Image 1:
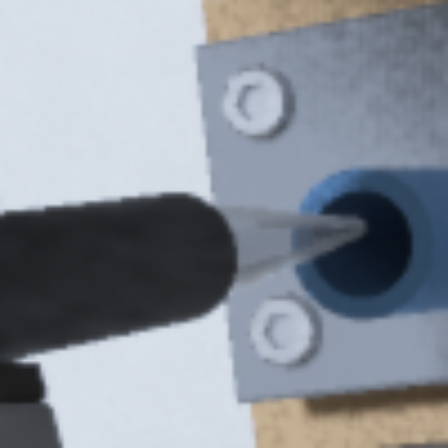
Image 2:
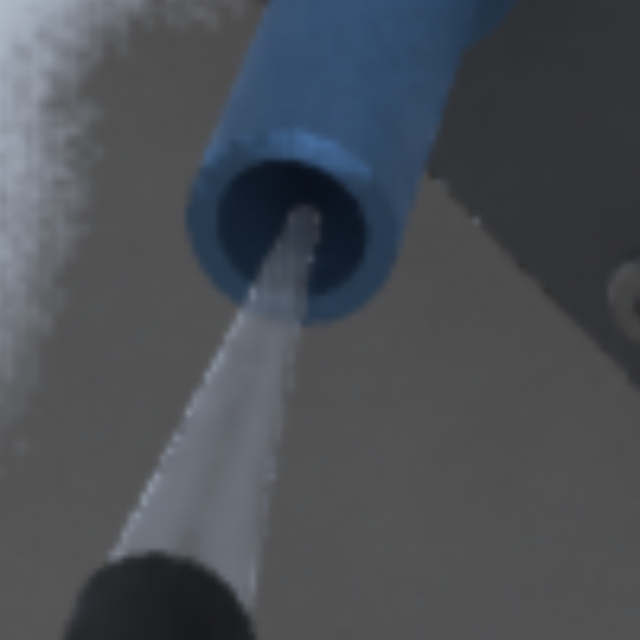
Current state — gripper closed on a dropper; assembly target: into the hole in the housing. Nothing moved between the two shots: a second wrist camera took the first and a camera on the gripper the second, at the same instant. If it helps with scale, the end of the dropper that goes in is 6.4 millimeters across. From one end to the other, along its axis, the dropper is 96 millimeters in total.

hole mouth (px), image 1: x=361, y=244
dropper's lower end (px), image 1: x=356, y=227
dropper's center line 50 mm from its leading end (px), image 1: x=35, y=281
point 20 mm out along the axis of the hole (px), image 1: x=239, y=252
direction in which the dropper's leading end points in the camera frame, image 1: [0.48, -0.10, 0.87]
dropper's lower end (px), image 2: x=306, y=215
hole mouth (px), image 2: x=291, y=228
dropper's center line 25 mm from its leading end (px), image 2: x=195, y=542
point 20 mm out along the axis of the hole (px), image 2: x=205, y=462
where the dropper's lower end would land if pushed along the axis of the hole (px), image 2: x=306, y=213
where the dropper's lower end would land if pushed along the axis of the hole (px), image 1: x=357, y=227
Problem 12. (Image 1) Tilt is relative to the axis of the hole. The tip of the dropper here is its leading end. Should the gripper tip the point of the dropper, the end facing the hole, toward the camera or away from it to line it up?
Toward the camera
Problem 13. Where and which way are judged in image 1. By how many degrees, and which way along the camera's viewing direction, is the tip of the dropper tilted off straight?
2.2° away from the camera
